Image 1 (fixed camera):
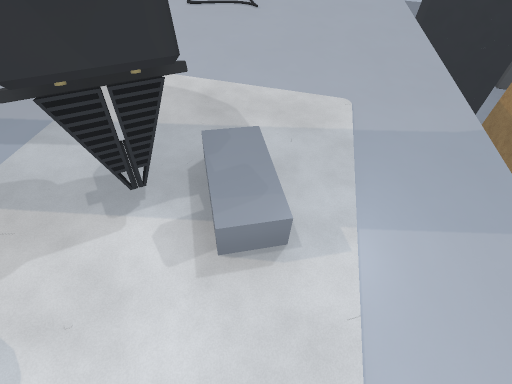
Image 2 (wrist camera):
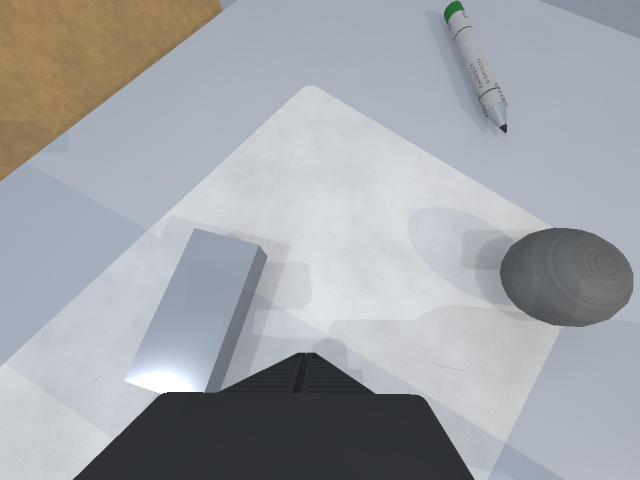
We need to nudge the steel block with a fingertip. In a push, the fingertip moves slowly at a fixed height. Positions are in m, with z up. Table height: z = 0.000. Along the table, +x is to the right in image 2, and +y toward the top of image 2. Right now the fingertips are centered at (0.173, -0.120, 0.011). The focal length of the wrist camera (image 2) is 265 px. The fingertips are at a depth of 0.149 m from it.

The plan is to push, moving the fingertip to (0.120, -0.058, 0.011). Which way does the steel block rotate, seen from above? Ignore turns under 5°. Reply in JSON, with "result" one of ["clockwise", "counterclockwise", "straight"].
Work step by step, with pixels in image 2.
The push goes from (306, 358) to (226, 253).
In image 2, it goes mostly up.
The center of mass is at (206, 309).
The push's line passes right of the center of mass.
Pushing up, right of the center of mass, turns it counterclockwise.
Answer: {"result": "counterclockwise"}

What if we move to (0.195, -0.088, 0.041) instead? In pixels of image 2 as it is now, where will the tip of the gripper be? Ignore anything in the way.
(349, 293)

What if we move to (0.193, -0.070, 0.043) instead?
(343, 256)

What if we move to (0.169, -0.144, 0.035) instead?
(293, 420)

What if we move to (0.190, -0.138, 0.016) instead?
(338, 395)

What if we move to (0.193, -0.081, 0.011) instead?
(340, 289)
